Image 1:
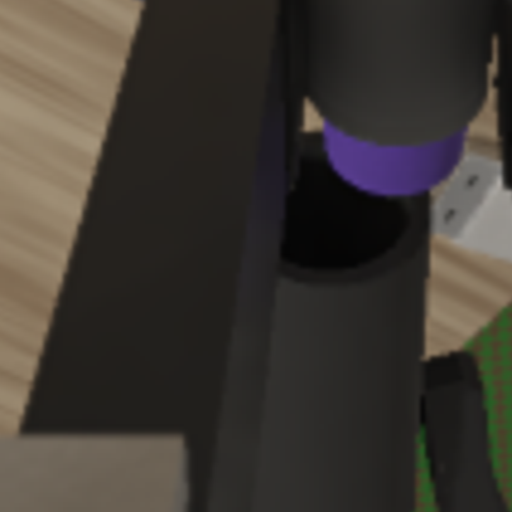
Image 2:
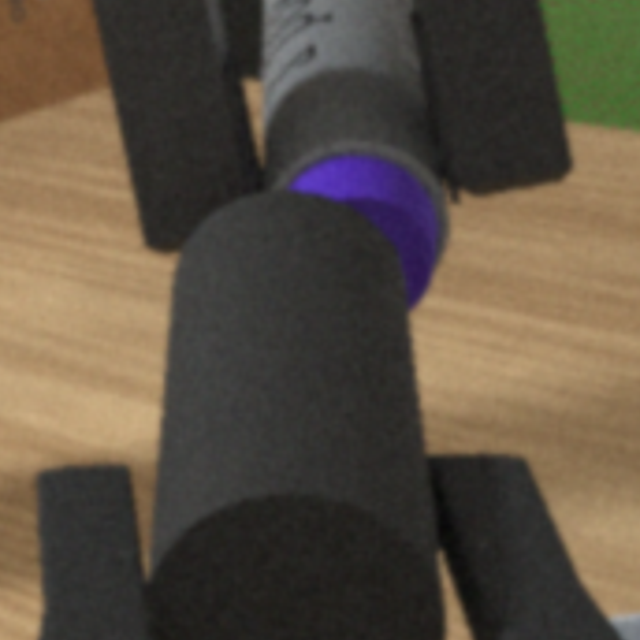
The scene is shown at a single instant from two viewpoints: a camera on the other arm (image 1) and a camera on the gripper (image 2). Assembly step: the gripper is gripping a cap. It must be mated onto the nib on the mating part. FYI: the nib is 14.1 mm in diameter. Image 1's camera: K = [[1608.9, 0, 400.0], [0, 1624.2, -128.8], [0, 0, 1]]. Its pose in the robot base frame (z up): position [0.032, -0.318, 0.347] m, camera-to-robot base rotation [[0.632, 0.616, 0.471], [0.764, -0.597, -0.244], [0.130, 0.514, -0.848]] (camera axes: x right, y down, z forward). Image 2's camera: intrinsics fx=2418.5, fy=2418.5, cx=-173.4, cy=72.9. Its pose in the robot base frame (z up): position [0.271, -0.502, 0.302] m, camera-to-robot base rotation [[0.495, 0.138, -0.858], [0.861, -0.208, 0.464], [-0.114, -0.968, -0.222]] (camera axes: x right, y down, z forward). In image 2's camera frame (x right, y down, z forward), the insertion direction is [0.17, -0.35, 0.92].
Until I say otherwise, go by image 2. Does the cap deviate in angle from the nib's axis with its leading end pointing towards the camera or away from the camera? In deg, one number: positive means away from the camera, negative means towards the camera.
0

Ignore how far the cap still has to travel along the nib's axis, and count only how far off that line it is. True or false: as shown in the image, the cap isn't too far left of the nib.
False

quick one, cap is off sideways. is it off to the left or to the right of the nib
to the left
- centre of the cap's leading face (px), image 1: (329, 203)
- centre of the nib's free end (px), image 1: (393, 179)
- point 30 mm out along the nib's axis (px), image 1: (385, 374)
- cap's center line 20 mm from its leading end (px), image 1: (329, 336)
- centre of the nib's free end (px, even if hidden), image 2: (361, 289)
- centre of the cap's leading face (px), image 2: (287, 294)
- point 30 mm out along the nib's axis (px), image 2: (375, 465)
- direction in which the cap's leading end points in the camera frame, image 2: [0.17, -0.35, 0.92]
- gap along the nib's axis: 1.8 mm
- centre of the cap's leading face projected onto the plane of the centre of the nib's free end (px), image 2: (287, 285)
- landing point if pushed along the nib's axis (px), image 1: (329, 190)
